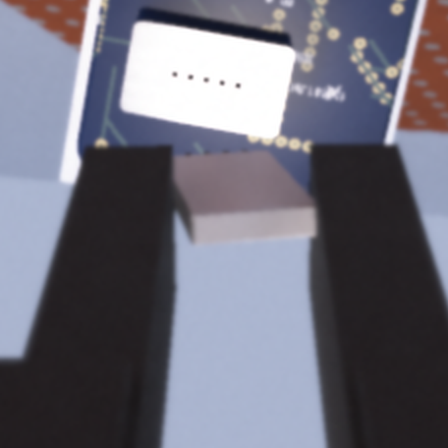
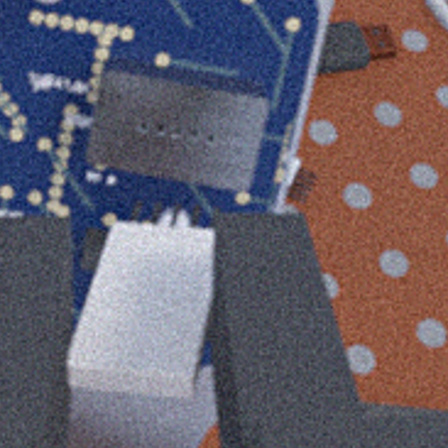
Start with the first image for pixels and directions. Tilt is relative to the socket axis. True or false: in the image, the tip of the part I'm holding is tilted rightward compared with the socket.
False

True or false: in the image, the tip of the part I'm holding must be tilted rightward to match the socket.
True

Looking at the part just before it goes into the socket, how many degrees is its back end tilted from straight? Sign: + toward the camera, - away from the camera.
+12°

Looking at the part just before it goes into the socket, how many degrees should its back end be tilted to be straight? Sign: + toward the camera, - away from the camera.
-12°

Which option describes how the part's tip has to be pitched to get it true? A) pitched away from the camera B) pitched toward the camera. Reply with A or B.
B

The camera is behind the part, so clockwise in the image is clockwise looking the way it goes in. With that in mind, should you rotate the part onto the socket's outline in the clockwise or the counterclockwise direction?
Rotate it in the clockwise direction.

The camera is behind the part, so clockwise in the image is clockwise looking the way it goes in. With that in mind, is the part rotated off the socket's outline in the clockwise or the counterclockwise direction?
It's rotated off in the counterclockwise direction.

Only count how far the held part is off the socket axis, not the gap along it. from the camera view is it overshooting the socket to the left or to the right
to the right

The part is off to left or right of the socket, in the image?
Right
